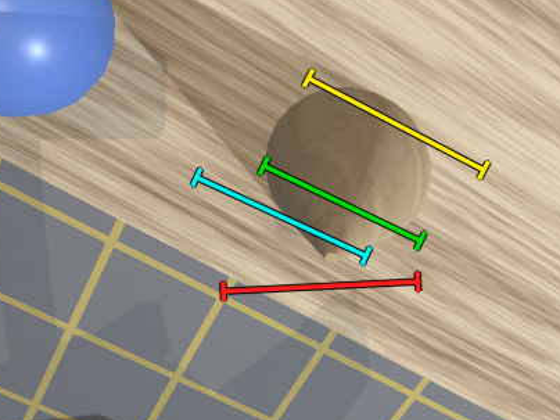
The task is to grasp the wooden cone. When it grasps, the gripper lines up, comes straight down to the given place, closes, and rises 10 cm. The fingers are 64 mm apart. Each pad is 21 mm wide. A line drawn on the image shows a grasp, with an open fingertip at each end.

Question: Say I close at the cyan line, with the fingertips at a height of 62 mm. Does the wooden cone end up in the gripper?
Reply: Yes.
